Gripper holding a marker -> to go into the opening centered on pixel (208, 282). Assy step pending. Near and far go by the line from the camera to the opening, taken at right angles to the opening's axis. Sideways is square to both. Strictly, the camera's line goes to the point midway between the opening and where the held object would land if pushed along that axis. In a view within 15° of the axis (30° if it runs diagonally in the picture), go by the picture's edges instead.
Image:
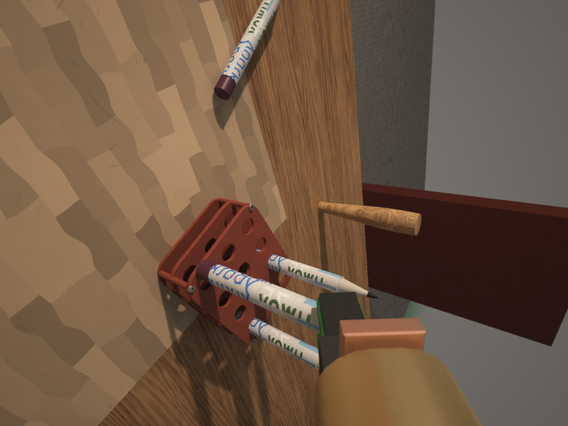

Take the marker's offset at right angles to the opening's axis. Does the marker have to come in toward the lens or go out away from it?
out
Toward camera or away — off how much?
11.2 mm toward the camera.
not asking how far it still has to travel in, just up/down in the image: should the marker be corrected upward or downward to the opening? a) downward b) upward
a
